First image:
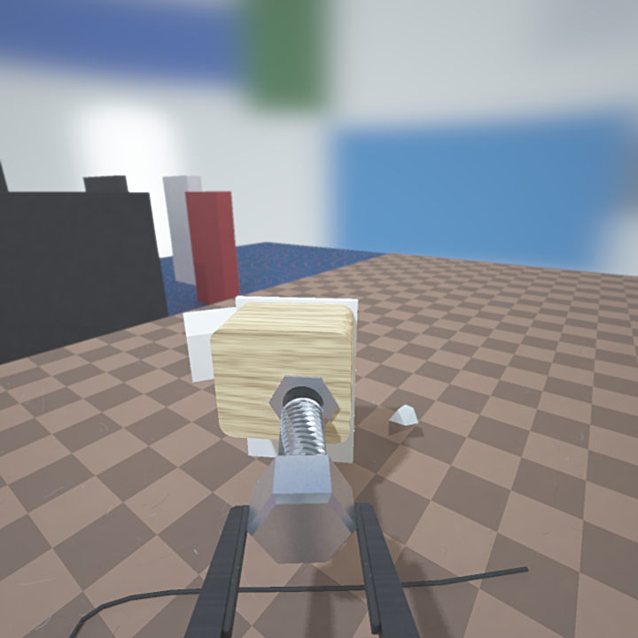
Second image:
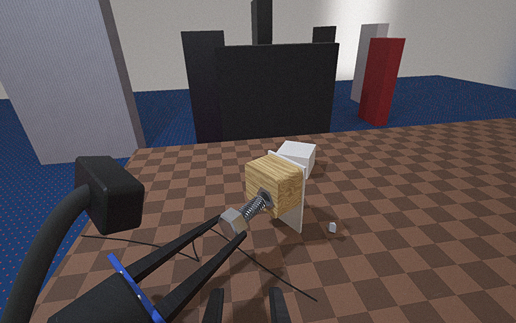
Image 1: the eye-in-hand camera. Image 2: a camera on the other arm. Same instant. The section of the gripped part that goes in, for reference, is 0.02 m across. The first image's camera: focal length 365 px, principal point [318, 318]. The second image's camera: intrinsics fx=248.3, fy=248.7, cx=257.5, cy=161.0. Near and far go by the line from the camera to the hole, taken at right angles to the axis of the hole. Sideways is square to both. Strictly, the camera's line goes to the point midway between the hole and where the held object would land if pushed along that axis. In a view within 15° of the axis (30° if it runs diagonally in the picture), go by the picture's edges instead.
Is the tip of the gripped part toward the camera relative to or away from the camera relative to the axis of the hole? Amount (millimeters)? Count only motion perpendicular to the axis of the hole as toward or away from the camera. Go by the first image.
0.0 mm
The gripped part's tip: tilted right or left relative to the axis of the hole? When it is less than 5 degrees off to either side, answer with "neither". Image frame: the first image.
Left
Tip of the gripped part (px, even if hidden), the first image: [302, 414]
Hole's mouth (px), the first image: [303, 404]
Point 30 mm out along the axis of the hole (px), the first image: [292, 444]
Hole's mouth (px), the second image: [264, 198]
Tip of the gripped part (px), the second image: [260, 201]
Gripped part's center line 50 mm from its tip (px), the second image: [233, 223]
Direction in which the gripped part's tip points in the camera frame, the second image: [0.66, -0.42, 0.62]
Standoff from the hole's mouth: 7.7 mm
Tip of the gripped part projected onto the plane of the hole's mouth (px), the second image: [265, 199]
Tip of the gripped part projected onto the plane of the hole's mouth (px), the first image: [304, 405]
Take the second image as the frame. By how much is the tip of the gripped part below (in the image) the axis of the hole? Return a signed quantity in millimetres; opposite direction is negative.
+0.7
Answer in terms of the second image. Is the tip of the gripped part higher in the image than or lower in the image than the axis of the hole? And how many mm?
Lower, 0.7 mm
